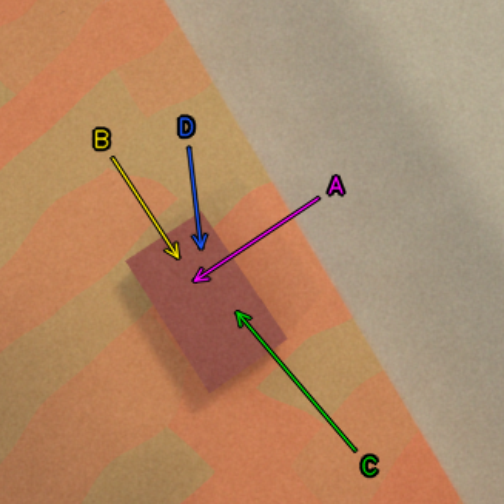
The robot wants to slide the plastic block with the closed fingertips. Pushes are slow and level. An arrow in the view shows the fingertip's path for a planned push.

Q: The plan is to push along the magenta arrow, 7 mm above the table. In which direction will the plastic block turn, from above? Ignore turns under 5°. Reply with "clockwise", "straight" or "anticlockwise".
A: anticlockwise
